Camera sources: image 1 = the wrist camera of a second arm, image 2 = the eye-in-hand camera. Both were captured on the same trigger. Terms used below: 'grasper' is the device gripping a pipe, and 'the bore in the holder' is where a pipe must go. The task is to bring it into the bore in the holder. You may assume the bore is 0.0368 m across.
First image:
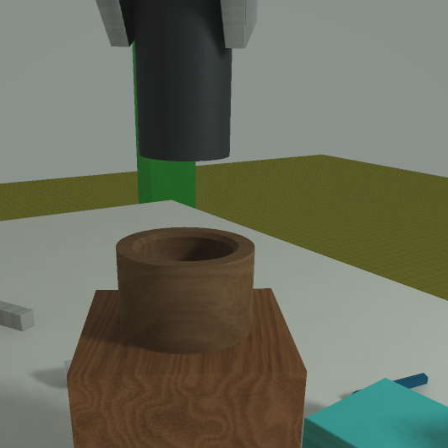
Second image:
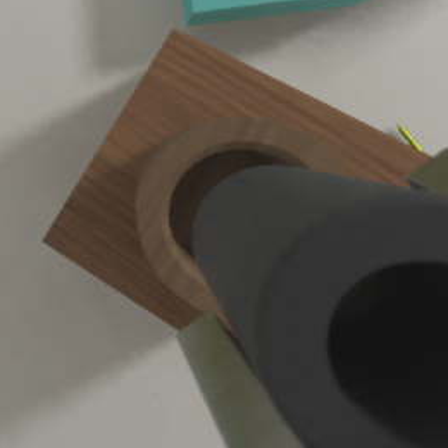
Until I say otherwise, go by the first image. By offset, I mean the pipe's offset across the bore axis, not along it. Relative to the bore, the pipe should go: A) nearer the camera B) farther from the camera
B
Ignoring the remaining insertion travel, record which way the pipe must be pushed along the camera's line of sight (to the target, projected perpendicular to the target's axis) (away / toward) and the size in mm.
Away, 0.7 mm
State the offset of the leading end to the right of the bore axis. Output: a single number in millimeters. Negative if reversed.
-0.2
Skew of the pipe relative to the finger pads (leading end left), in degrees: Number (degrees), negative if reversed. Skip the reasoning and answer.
0
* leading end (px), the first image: (184, 154)
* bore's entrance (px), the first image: (185, 244)
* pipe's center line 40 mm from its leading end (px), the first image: (183, 29)
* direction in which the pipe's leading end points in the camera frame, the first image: [-0.02, 0.91, 0.41]
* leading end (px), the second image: (277, 243)
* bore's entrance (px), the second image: (245, 219)
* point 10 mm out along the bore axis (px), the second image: (252, 225)
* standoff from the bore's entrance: 33.7 mm
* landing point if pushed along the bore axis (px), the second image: (247, 222)
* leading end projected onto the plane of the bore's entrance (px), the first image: (185, 245)
